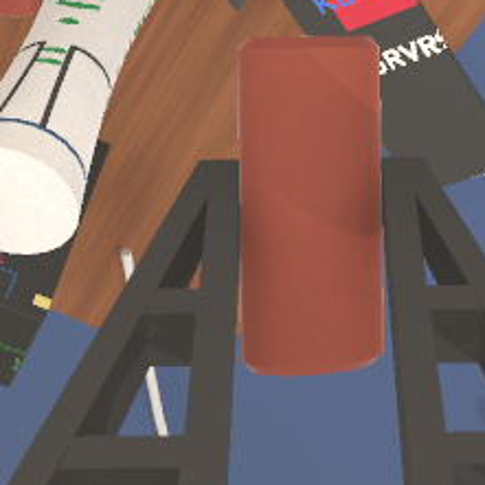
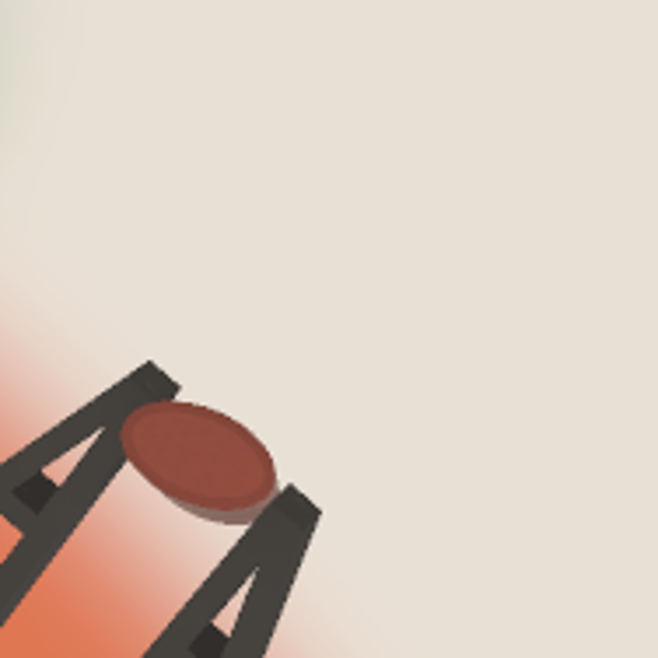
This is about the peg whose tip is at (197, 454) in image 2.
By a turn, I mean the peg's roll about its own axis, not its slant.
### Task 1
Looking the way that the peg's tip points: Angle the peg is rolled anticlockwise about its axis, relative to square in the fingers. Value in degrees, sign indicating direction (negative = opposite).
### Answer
-18.5
